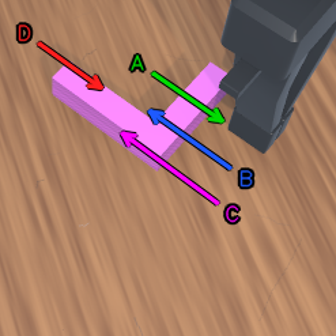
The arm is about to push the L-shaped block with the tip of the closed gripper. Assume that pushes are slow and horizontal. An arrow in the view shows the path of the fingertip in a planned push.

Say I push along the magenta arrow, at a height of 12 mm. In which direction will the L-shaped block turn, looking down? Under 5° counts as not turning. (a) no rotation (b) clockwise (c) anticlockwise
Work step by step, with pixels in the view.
The push goes from [217, 202] to [123, 133].
In the view, it goes mostly left.
The center of mass is at [144, 112].
The push's line passes below the center of mass.
Pushing left, below the center of mass, turns it clockwise.
Answer: b
